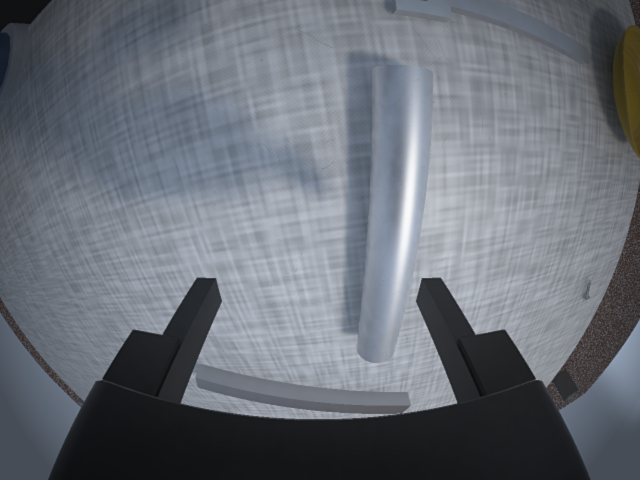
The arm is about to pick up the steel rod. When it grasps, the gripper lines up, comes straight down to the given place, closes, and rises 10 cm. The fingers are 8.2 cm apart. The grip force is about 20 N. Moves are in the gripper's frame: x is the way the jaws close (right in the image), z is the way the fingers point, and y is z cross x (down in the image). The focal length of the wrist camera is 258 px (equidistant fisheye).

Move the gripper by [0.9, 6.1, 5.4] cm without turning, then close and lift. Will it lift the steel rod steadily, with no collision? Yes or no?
No
